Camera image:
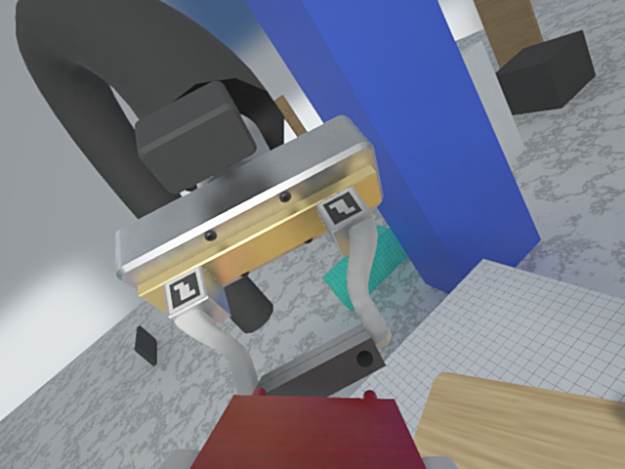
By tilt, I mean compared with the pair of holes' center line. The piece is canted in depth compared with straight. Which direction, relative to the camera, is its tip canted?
Toward the camera

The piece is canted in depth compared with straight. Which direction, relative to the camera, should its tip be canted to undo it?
Away from the camera

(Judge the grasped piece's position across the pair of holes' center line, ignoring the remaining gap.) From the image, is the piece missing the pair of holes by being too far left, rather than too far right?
Yes

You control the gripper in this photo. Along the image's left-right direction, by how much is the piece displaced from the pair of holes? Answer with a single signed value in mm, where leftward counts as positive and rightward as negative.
+0.8 mm

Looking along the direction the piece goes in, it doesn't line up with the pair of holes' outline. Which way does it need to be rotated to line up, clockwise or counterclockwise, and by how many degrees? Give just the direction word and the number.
counterclockwise 28

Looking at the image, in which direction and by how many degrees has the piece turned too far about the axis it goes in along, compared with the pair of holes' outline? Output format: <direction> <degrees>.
clockwise 28

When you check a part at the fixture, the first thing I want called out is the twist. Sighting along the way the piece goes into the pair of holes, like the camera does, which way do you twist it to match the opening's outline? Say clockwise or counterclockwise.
counterclockwise

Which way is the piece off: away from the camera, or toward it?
away

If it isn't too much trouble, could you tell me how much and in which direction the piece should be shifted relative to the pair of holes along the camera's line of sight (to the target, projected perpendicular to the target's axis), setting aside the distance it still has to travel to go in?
2.1 mm toward the camera

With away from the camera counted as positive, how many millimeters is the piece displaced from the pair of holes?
2.1 mm
